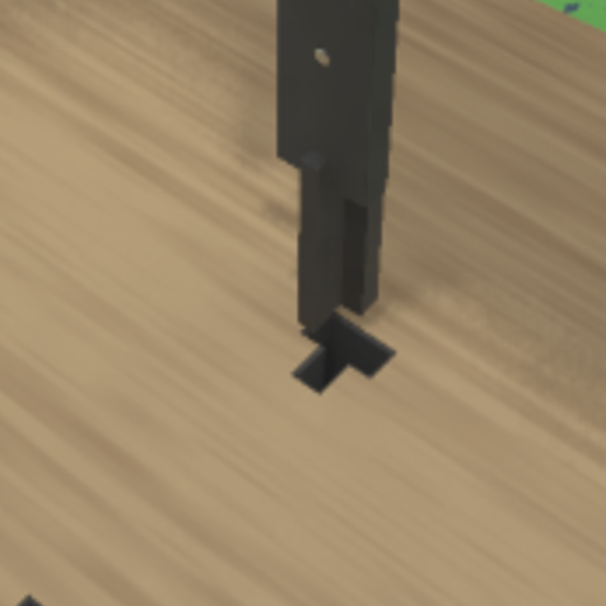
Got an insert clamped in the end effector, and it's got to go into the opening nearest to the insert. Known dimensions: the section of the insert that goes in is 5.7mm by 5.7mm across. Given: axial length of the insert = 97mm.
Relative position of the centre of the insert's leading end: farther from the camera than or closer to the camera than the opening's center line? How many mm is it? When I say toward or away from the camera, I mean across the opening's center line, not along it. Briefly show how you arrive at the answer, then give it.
Tip at (327, 306), opening at (333, 356)
Gap along the axis ≈ 1.8 mm
Pushed straight in, it lands at (326, 320)
Its miss has a component of 35.7 px farther from the camera
Scale that way ≈ 10.13 px/mm
Offset = 35.7 / 10.13 = 3.5 mm
Answer: Farther, 3.5 mm
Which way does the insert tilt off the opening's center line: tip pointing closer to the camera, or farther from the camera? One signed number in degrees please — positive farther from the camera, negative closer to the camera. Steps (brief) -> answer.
If it were straight, the insert would be seen about 38° from end-on
It's seen about 38° from end-on
Its upper end leans 38 - 38 = 0°
Answer: 0
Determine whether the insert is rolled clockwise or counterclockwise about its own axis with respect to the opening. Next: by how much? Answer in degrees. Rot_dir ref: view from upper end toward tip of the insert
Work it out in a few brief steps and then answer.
Across its tip, its midline runs from (298, 289) to (356, 324)
Matched to the opening, that would run from (299, 288) to (355, 325)
So it's rolled about 2° counterclockwise
Answer: Counterclockwise, 2°
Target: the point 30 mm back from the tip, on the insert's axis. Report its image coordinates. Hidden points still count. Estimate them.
(336, 32)
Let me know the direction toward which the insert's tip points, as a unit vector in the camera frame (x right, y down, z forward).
[0.00, 0.69, 0.73]
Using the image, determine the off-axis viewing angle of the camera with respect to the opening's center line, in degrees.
36°
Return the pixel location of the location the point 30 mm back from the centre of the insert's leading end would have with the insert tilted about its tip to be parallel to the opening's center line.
(336, 32)
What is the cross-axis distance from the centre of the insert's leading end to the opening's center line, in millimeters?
3.6 mm
